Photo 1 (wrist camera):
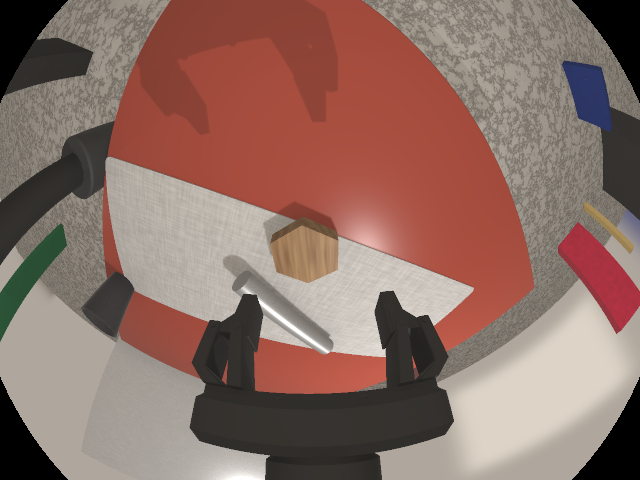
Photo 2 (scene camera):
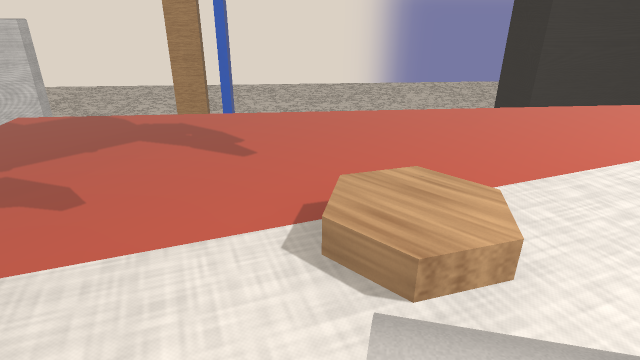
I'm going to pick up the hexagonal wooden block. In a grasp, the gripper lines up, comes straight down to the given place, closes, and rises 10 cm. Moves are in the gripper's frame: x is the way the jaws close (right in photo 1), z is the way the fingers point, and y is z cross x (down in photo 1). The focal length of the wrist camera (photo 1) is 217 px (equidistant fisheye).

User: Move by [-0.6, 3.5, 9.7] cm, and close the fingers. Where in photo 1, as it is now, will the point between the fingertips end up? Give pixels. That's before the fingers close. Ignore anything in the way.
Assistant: [311, 252]

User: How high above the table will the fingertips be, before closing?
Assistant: 0.7 cm

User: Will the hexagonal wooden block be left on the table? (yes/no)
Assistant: yes

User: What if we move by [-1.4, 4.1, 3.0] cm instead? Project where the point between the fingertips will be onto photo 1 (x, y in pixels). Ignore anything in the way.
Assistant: [302, 306]

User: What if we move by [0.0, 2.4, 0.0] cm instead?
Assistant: [319, 324]
